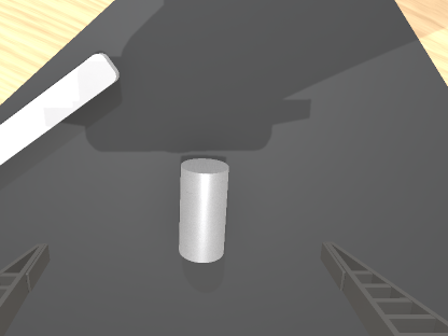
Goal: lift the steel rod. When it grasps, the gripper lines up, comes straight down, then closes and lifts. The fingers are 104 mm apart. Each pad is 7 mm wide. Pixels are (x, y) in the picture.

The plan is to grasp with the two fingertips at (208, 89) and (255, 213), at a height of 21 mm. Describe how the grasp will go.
The fingers miss it, and close on air.
